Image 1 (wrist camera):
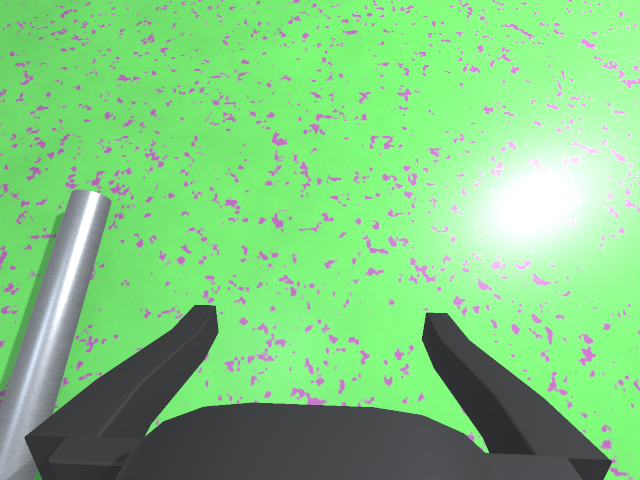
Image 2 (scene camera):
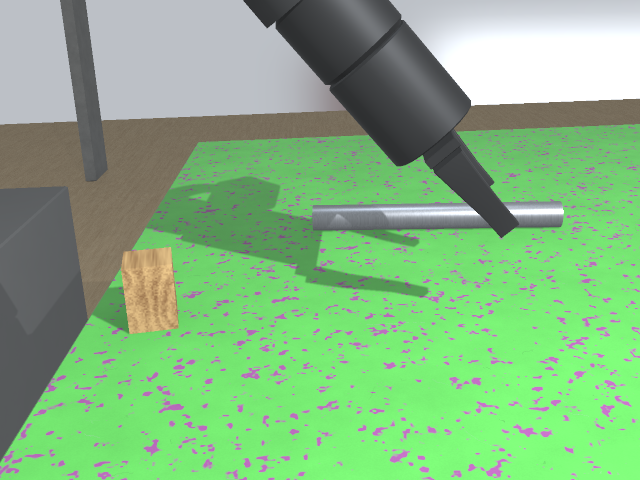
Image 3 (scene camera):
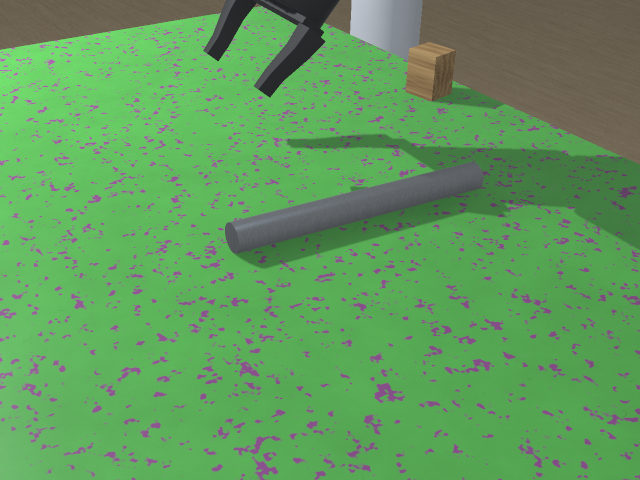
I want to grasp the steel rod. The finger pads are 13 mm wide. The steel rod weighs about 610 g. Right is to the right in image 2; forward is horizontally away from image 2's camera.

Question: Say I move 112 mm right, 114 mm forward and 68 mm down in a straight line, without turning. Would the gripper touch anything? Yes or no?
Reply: Yes
